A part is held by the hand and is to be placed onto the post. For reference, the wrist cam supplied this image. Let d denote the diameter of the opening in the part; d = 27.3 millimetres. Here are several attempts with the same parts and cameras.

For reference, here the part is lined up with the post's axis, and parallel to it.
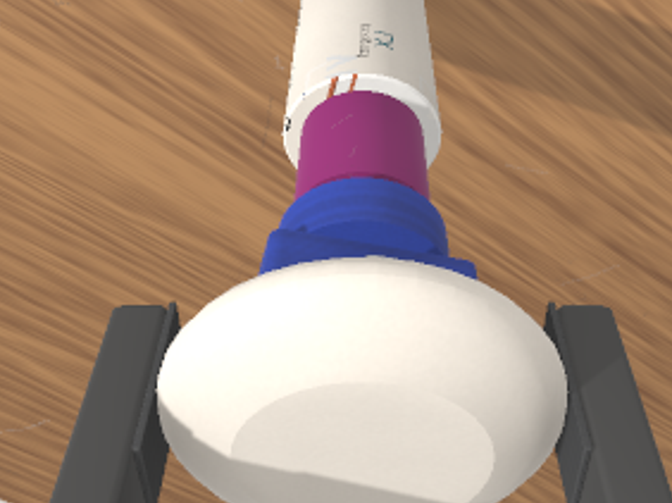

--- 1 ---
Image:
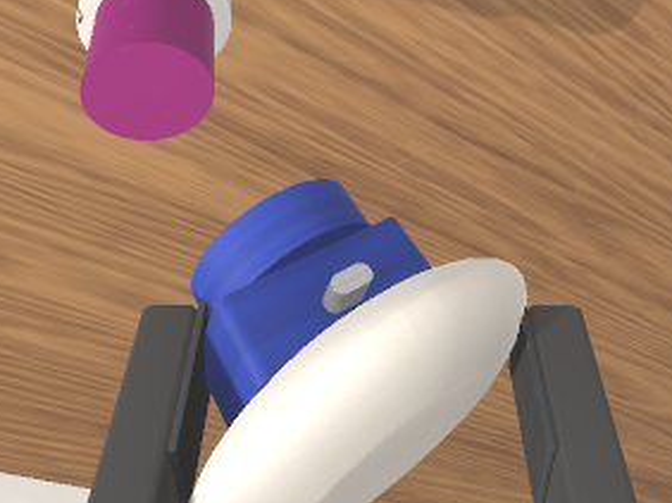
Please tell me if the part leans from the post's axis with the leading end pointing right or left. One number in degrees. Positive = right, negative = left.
-26
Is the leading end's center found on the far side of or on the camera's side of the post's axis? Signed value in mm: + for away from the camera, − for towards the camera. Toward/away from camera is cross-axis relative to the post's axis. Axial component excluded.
5
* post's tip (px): (148, 93)
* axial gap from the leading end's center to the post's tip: 32 mm

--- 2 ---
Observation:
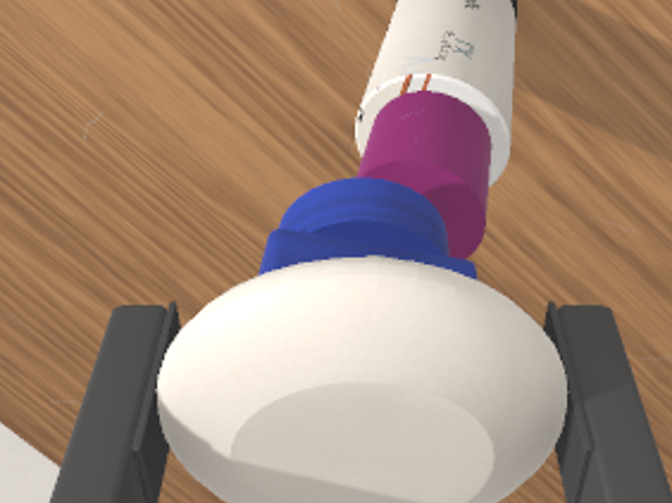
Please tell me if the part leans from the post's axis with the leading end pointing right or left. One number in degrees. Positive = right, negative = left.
-12
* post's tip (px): (416, 216)
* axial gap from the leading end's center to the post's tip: 8 mm

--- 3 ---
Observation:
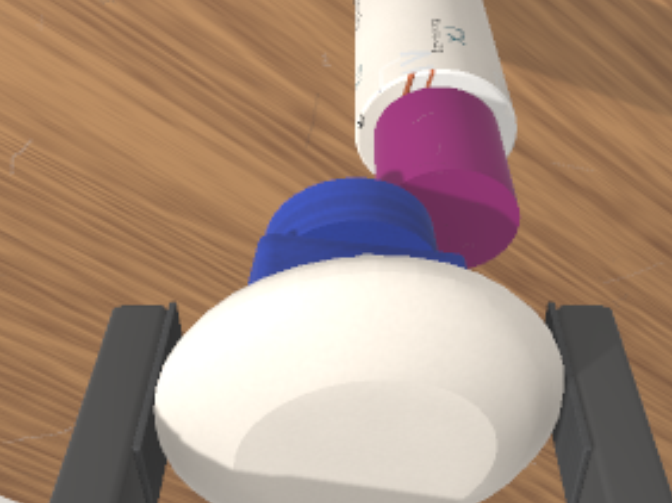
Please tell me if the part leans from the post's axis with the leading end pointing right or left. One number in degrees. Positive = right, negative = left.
-4
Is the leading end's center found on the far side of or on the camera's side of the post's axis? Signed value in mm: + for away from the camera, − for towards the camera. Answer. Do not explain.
1
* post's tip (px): (448, 222)
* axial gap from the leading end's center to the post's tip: 1 mm

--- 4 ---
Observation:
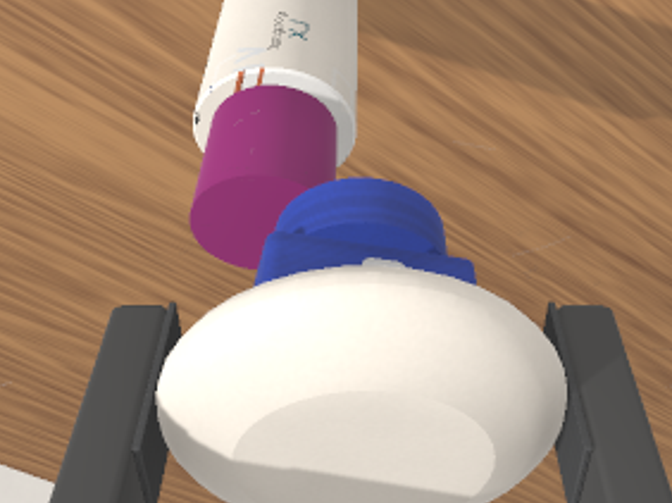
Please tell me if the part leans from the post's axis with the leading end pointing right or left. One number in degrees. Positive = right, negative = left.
-1
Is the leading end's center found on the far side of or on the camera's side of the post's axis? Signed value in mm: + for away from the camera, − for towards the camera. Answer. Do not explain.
1
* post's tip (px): (262, 225)
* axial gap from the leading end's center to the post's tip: 1 mm

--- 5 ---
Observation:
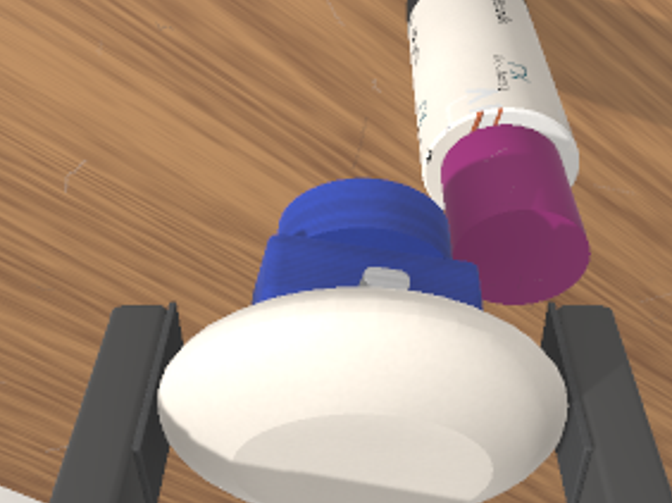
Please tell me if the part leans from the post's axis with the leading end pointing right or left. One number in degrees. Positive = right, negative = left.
1
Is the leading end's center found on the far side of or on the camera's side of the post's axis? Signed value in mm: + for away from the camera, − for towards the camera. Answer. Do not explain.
-13
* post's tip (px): (520, 259)
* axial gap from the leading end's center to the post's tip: 2 mm

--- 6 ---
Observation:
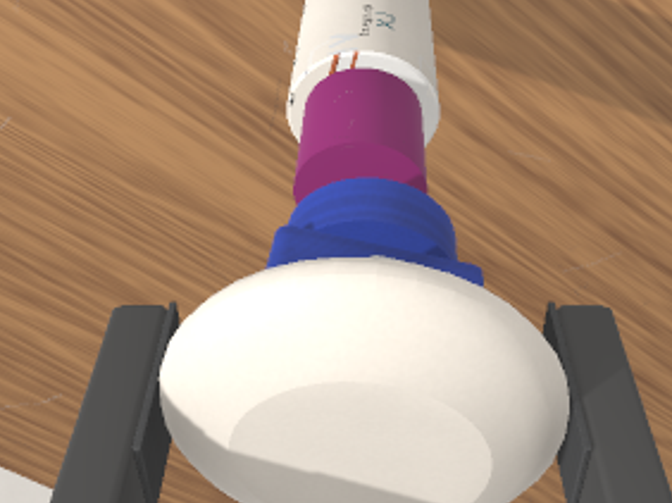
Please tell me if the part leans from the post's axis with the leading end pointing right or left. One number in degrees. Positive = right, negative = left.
2
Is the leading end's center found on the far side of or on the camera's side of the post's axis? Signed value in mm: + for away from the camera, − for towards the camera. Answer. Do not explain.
0
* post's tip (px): (360, 193)
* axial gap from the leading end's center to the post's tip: 10 mm

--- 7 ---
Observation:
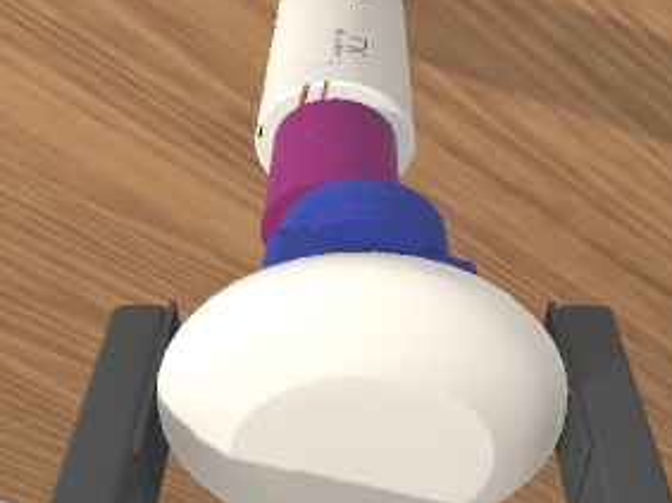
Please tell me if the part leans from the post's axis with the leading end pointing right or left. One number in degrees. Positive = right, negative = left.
0
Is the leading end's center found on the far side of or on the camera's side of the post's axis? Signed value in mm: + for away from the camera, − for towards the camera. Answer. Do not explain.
0
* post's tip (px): (331, 234)
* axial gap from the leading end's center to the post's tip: 2 mm
